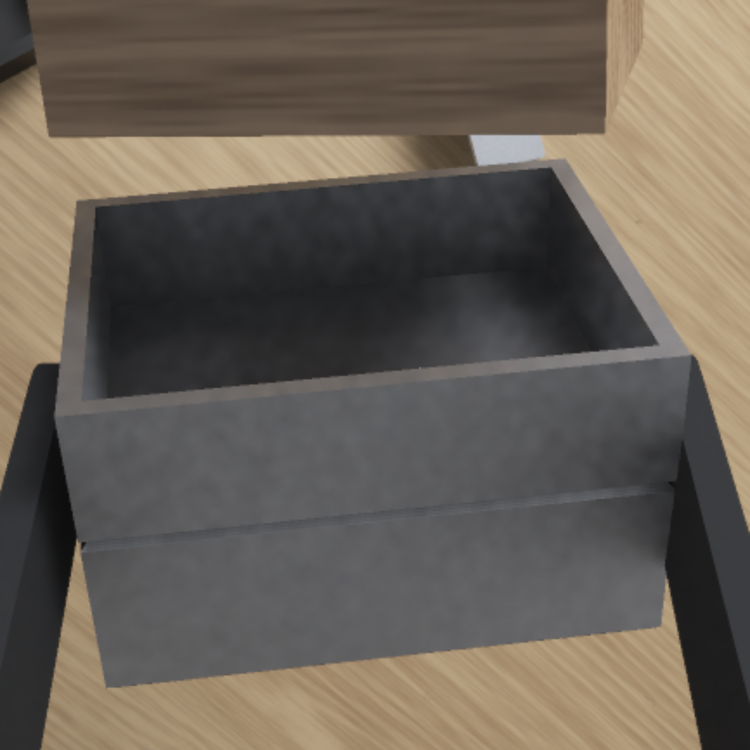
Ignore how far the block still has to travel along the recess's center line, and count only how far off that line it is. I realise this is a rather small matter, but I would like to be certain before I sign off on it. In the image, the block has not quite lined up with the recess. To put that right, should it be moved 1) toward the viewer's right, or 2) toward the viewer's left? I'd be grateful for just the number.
2
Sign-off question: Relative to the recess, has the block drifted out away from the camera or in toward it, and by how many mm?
Out away from the camera, 8.9 mm
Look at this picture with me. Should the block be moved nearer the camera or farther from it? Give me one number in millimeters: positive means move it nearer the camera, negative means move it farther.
+8.9 mm
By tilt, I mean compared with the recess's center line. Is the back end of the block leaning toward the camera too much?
No
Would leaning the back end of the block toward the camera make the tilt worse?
No
